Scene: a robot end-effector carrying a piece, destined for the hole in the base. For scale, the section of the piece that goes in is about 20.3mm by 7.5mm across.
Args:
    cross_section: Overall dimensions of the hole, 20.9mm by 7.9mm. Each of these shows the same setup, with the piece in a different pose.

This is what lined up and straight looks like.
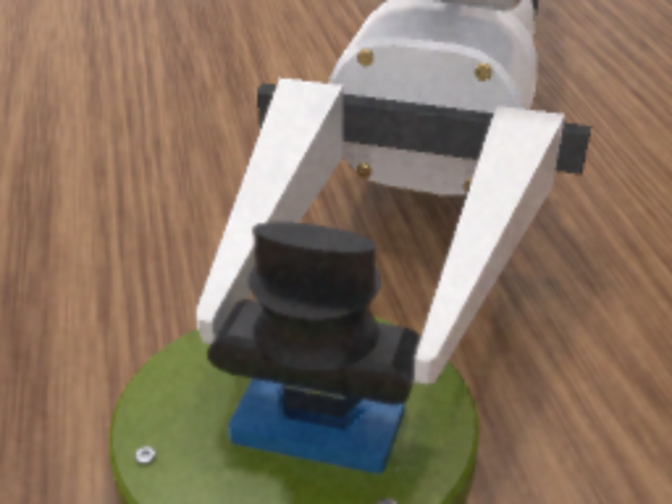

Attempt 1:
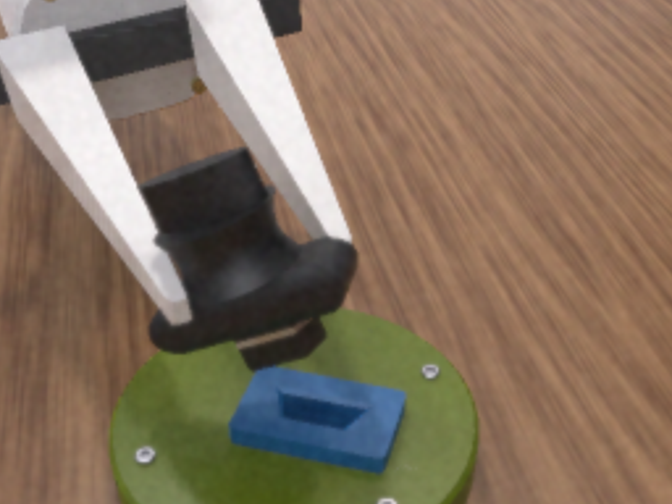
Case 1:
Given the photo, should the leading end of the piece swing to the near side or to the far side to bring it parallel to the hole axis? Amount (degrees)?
15 deg to the far side
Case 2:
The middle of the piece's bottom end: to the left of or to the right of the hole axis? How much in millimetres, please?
7.4 mm left
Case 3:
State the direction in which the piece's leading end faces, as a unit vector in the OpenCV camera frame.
[0.36, 0.81, 0.47]

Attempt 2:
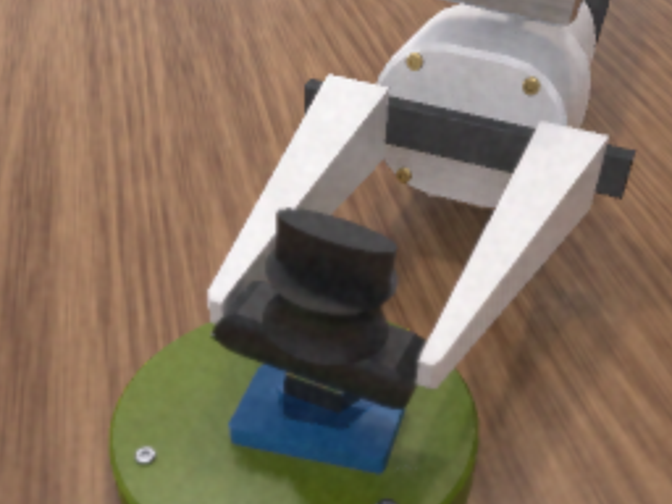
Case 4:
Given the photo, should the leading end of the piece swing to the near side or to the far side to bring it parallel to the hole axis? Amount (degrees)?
2 deg to the near side
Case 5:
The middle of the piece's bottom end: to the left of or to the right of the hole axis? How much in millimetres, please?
0.1 mm left
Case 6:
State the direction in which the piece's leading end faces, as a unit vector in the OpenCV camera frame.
[-0.12, 0.70, 0.70]

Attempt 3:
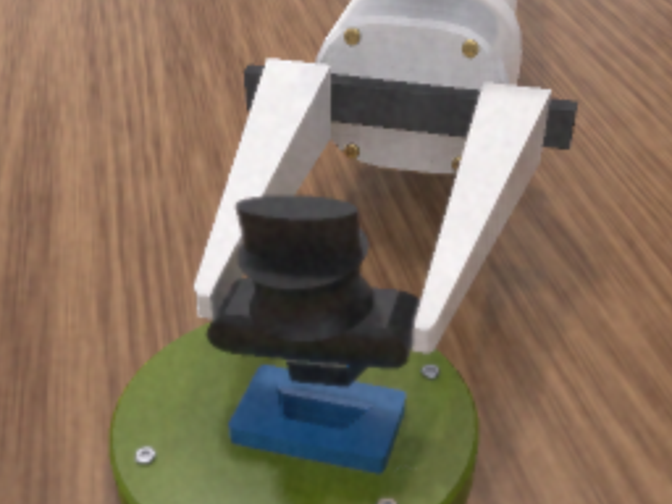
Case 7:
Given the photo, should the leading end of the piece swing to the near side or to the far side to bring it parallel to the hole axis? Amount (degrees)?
1 deg to the near side
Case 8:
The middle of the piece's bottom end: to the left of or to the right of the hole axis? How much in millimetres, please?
1.4 mm right
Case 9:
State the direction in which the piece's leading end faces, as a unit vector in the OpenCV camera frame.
[0.09, 0.71, 0.70]

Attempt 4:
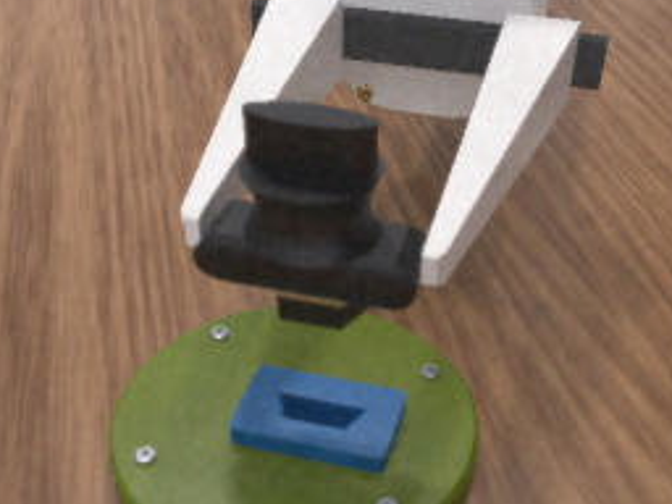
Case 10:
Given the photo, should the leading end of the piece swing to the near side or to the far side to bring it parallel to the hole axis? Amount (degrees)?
0 deg
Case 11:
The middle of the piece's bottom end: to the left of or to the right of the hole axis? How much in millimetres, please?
0.0 mm
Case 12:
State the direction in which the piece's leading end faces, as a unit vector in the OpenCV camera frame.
[-0.01, 0.72, 0.69]

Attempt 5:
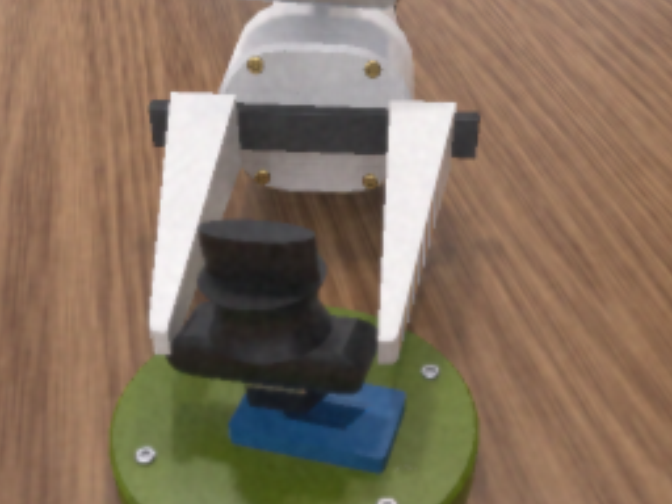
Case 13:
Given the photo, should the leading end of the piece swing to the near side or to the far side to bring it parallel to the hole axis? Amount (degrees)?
3 deg to the far side
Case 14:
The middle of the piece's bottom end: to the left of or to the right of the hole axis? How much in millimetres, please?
8.2 mm left
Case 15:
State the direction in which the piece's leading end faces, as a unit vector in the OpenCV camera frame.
[0.06, 0.76, 0.65]

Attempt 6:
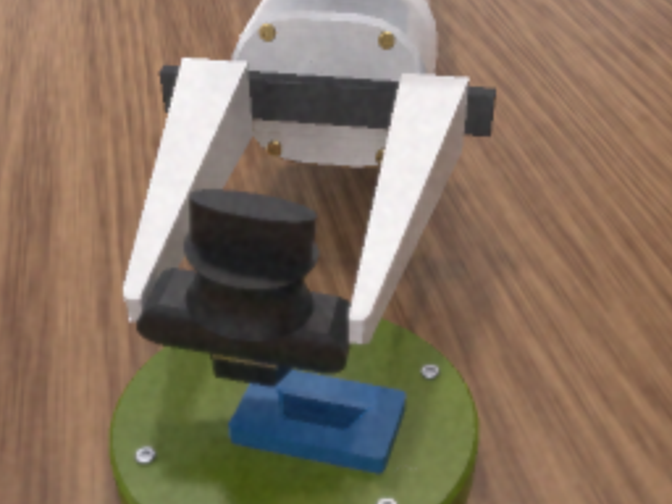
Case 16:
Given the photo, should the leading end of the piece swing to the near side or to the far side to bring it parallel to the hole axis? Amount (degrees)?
3 deg to the near side
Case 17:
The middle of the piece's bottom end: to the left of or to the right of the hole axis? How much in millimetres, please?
15.4 mm left
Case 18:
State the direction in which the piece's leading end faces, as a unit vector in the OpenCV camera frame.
[-0.11, 0.70, 0.71]

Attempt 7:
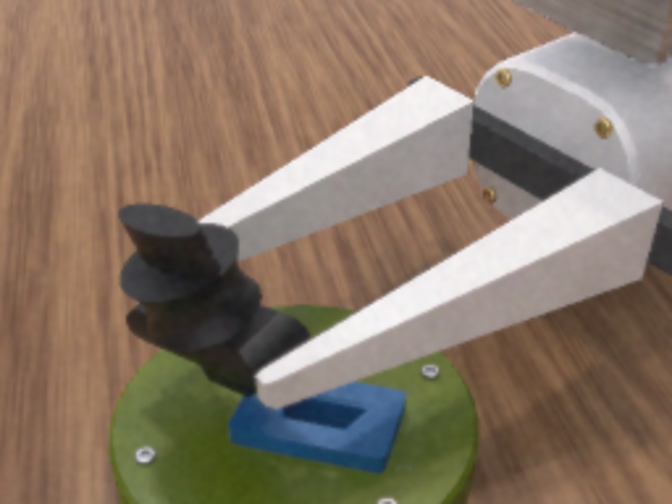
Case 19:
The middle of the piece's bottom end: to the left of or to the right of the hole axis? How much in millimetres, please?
17.6 mm left
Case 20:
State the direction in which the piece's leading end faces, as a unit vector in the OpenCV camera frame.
[0.27, 0.69, 0.67]
